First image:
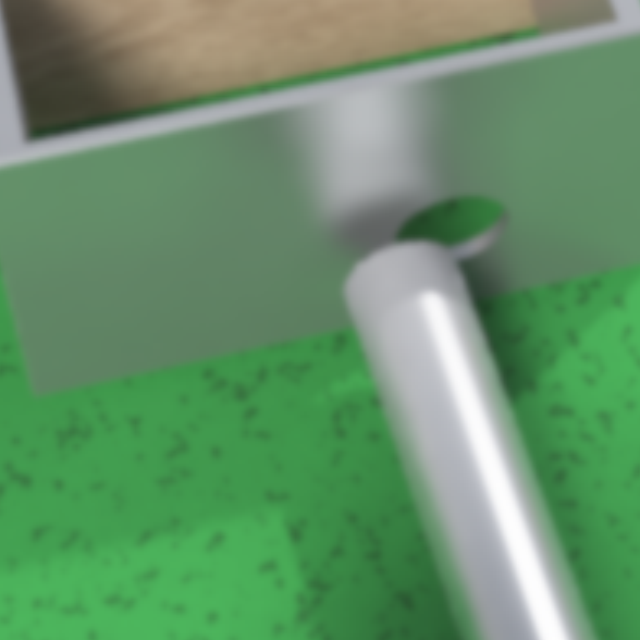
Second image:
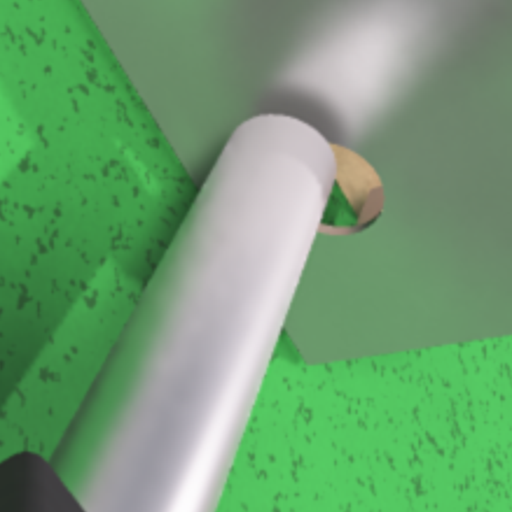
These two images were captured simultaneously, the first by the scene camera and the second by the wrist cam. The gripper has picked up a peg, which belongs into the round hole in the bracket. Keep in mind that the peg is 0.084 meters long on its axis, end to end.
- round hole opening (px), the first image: (451, 230)
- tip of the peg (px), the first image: (397, 271)
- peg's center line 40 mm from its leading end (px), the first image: (514, 601)
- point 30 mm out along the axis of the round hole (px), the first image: (524, 475)
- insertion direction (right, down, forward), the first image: [-0.24, -0.78, 0.58]
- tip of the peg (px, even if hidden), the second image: (282, 157)
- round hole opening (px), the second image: (327, 189)
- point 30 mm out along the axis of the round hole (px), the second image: (243, 363)
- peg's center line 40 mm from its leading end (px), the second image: (157, 429)
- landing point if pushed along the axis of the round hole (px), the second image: (289, 146)
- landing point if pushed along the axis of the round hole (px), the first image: (391, 249)
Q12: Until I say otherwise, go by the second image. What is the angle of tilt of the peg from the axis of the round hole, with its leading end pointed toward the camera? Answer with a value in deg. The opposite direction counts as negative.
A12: 1
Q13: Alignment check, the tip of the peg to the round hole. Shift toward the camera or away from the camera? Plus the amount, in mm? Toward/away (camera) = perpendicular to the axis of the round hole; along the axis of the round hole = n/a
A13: away, 3.0 mm
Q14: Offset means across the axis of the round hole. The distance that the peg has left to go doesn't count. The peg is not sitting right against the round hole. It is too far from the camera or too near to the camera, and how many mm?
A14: Too near to the camera, by 3.0 mm.
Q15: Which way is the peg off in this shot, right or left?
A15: It's off to the left.
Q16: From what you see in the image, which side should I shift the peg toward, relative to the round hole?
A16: The right
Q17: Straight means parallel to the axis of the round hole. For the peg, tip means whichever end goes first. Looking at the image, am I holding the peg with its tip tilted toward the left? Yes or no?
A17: Yes
